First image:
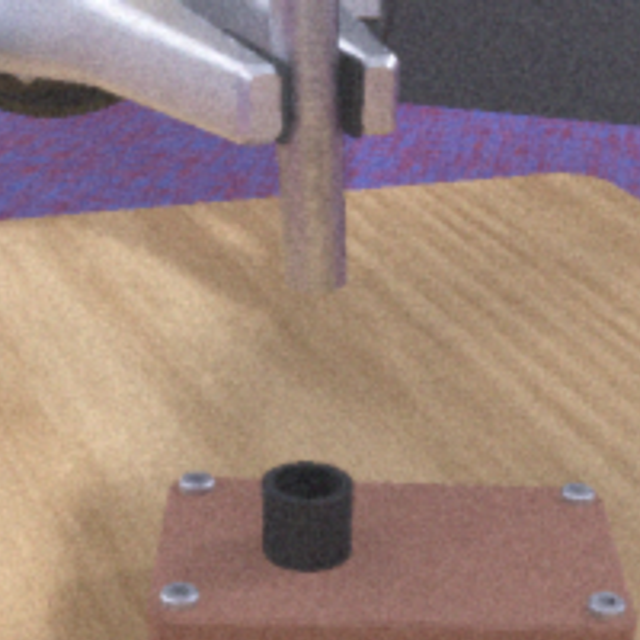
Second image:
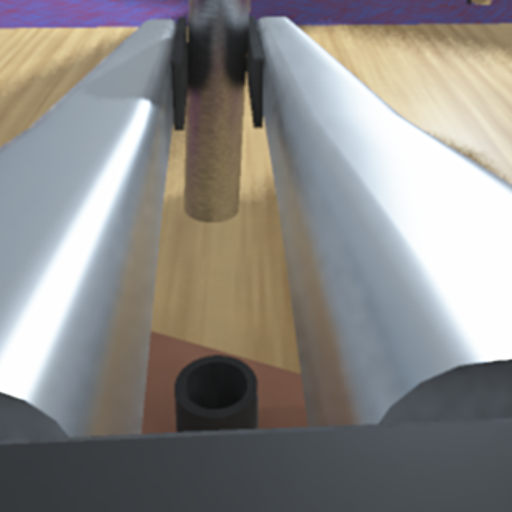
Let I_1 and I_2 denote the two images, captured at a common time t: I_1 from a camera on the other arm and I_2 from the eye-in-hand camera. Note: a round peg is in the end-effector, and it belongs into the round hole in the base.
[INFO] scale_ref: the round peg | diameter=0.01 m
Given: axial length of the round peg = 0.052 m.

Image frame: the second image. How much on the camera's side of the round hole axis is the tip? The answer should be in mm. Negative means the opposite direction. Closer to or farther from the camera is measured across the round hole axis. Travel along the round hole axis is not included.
-2.5

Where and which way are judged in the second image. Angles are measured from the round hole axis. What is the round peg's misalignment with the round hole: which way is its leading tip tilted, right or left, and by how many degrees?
Left, 3 degrees

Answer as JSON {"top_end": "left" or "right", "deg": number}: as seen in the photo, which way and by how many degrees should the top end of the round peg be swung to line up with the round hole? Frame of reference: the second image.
{"top_end": "left", "deg": 3}
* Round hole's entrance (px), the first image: (307, 482)
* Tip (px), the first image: (316, 281)
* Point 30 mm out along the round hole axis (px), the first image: (308, 315)
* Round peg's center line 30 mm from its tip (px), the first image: (307, 82)
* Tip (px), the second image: (211, 207)
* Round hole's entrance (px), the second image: (216, 384)
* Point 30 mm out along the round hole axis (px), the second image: (212, 247)
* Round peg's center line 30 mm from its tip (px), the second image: (217, 48)
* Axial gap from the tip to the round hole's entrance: 36.6 mm
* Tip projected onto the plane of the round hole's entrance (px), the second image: (215, 375)
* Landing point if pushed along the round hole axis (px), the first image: (313, 488)

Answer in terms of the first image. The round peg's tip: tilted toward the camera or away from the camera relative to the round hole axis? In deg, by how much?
Away, 1°
